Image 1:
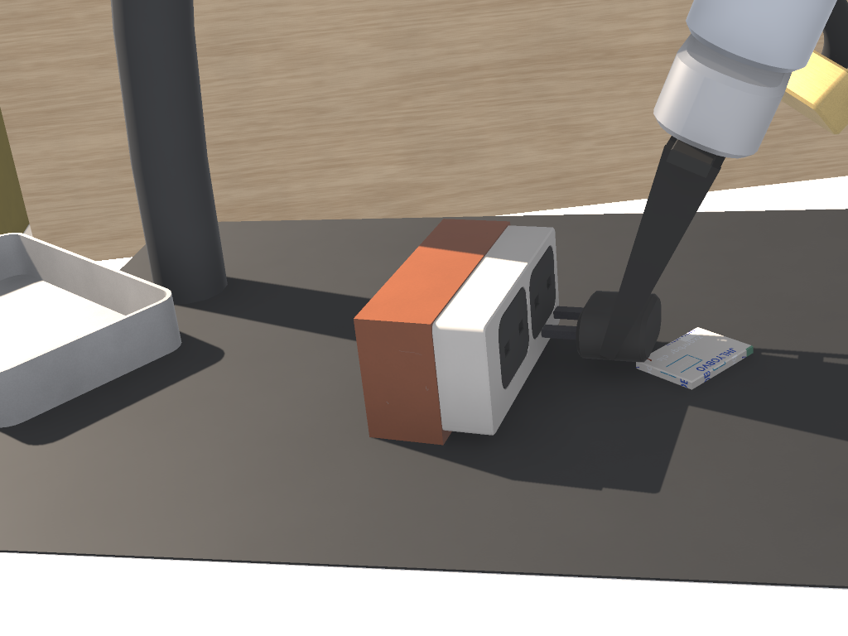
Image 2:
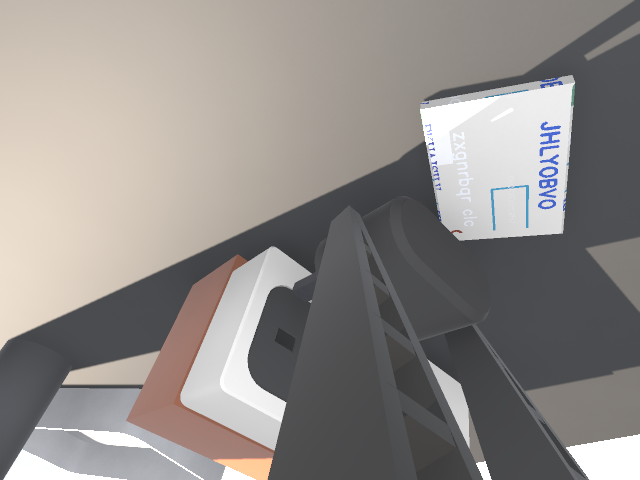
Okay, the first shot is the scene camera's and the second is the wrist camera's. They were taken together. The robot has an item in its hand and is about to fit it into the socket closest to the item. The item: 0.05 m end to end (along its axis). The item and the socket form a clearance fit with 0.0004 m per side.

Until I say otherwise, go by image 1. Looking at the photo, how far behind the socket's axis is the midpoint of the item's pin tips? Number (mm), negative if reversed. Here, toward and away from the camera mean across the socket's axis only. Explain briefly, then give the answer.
Image 1: tip at x=548, y=321, socket at x=543, y=291
Image 2: tip at x=322, y=310, socket at x=312, y=355
Let g be the gap along the axis, d the offset away from image 1's camera, and s the offset downward in image 1
s ≈ 13.9 mm
In image 1 it looks 3.6 mm out along the axis: 0.97 g + 0.26 d = 3.6
In image 2 it looks -12.9 mm across the axis (down is positive): -0.92 d - 0.38 s = -12.9
Solving: g = 1.5 mm, d = 8.3 mm
So: 8.3
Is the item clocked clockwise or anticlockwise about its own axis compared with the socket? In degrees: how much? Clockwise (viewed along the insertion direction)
2° clockwise
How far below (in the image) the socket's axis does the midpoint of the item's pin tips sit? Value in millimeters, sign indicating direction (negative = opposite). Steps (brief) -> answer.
Tip at x=548, y=321, socket at x=543, y=291
Gap along the axis ≈ 1.6 mm
Pushed straight in, it lands at x=545, y=321
Its miss has a component of 29.0 px toward the bottom of the picture
Scale that way ≈ 2.08 px/mm
Offset = 29.0 / 2.08 = 13.9 mm
So: 13.9
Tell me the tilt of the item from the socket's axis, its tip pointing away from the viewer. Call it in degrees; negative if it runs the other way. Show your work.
If it were straight, the item would be seen about 75° from end-on
It's seen about 75° from end-on
Its tail end leans 75 - 75 = 0°
So: 0
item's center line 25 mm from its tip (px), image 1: x=599, y=324
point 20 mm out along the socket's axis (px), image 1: x=584, y=294
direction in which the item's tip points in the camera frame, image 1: [-0.93, -0.06, 0.36]
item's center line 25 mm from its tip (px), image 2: x=377, y=287
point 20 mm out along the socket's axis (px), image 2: x=357, y=339
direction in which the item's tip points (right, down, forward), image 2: [-0.67, 0.39, 0.63]
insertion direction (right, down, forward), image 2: [-0.67, 0.40, 0.63]
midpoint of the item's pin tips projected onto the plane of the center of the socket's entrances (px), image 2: x=319, y=312
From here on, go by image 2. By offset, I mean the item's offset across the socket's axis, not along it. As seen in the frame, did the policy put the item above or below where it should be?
Above
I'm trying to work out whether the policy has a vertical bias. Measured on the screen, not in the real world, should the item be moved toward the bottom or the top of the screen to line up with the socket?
Bottom
